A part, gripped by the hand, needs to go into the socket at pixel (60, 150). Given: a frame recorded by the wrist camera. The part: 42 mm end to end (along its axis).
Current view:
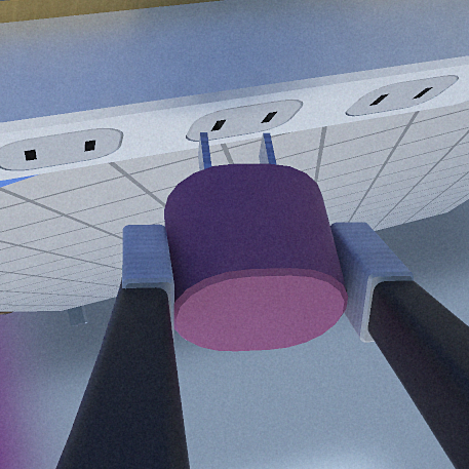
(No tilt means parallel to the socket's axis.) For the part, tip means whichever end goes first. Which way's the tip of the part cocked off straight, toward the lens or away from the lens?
Away
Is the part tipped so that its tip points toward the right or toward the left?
Its tip points toward the right.
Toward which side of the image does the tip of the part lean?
Right
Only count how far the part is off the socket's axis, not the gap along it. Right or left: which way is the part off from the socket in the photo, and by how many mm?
Right, 35.5 mm
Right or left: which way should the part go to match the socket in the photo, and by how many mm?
Left, 35.5 mm
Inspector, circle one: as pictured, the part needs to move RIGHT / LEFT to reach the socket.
Left
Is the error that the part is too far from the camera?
No
